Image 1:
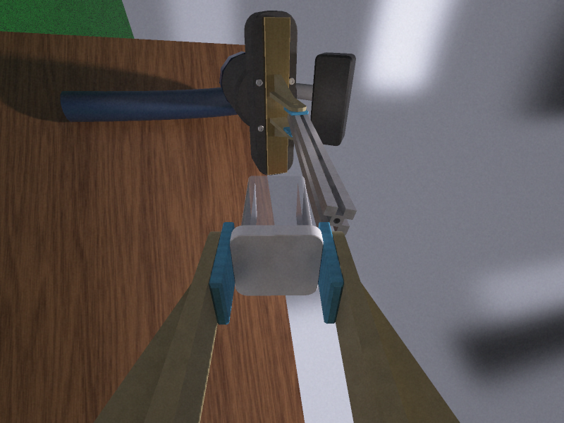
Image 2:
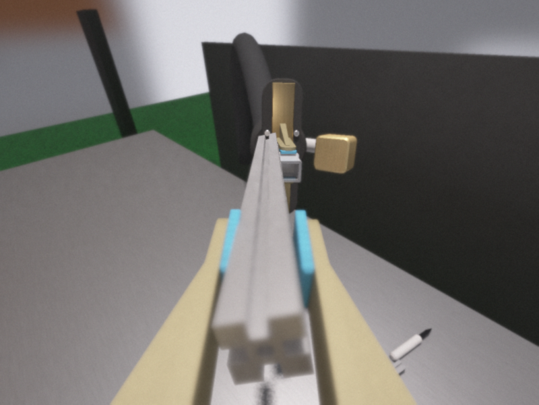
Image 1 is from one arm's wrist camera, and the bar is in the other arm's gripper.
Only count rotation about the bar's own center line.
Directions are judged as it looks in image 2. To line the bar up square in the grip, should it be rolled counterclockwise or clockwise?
clockwise

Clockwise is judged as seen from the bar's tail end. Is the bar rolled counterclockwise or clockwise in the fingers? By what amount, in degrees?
counterclockwise, 13°

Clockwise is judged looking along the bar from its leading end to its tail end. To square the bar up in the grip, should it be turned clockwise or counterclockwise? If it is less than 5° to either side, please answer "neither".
counterclockwise

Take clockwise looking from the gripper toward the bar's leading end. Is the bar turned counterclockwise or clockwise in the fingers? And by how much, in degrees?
counterclockwise, 13°
